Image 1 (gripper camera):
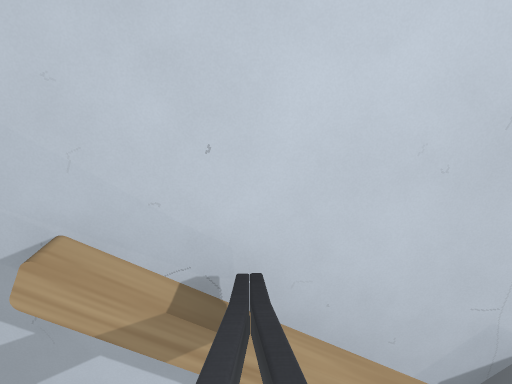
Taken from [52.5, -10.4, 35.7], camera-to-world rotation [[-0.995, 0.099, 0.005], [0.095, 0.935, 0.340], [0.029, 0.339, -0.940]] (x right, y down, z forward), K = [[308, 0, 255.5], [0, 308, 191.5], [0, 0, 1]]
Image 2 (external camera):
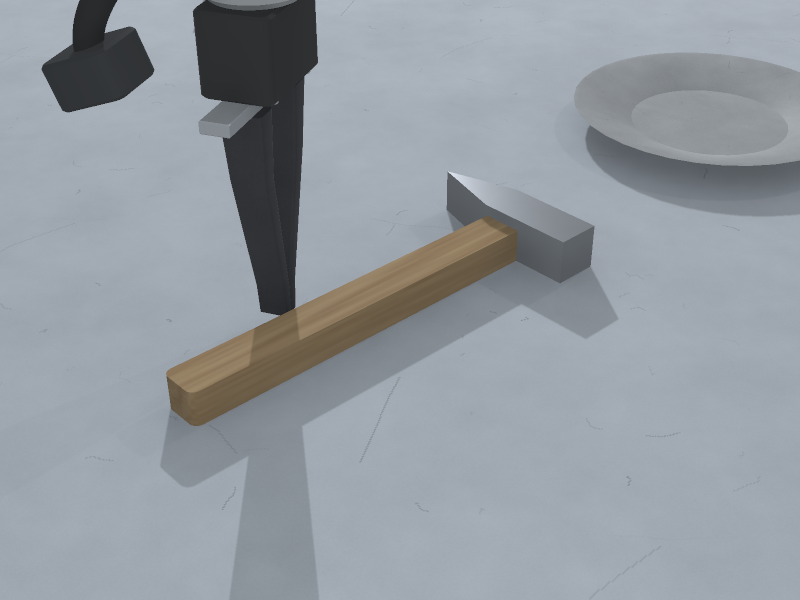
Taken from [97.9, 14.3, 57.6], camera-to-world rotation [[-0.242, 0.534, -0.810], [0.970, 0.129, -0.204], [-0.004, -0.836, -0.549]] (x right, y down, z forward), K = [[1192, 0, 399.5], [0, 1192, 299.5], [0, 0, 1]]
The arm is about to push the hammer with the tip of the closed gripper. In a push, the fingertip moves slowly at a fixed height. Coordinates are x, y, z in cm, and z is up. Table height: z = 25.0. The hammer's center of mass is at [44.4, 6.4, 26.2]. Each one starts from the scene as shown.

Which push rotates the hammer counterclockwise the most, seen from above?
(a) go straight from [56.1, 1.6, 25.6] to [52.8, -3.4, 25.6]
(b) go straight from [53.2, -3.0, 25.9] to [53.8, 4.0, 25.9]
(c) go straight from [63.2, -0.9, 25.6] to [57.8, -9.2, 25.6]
(b)
